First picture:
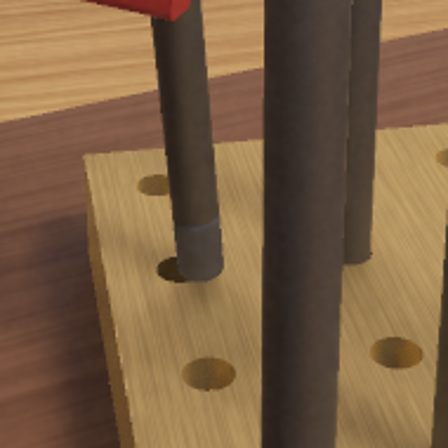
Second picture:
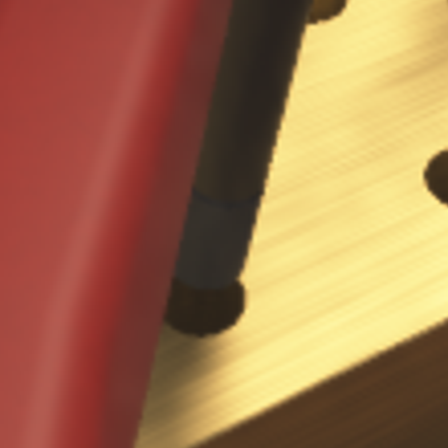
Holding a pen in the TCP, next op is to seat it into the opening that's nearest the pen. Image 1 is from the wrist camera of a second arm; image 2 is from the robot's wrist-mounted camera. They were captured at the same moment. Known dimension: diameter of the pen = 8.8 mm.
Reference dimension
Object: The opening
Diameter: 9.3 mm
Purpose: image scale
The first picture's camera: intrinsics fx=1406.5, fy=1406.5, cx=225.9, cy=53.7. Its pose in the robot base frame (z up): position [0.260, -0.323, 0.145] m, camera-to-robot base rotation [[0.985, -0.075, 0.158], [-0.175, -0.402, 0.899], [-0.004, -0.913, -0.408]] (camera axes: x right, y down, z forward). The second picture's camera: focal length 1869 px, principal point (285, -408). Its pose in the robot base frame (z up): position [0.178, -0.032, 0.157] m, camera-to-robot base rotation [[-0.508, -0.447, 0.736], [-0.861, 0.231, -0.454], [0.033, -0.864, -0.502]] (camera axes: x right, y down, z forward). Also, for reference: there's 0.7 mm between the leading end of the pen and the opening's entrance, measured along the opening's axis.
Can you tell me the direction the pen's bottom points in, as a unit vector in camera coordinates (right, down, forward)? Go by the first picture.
[0.07, 0.85, 0.53]

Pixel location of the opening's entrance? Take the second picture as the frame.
(202, 299)

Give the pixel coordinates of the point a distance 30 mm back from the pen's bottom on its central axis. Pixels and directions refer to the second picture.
(252, 53)

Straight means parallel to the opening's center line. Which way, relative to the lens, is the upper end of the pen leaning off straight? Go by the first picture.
Toward the lens

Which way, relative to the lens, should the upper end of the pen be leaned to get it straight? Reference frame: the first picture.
Away from the lens

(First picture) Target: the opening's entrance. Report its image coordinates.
(180, 269)

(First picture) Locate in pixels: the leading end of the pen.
(201, 270)

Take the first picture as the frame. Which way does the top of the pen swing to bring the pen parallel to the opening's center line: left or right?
right

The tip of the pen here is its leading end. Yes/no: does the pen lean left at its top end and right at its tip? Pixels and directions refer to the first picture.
yes

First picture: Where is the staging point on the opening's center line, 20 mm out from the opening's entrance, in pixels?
(178, 177)

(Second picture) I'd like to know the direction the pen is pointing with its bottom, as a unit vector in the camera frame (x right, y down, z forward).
[-0.18, 0.84, 0.50]

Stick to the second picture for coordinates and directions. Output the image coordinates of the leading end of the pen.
(203, 260)

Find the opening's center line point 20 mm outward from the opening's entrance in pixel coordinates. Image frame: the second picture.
(204, 160)

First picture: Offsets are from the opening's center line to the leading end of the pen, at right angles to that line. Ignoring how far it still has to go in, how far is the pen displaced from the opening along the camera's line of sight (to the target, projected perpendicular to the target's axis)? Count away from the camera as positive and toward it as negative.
-1.6 mm

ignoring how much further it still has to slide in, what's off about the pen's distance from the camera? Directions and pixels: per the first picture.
it's too close

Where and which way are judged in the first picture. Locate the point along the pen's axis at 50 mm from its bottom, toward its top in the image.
(179, 47)

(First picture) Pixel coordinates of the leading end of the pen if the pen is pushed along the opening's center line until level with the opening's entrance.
(201, 273)

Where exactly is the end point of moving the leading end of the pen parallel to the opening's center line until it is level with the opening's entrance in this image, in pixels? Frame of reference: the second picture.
(203, 265)
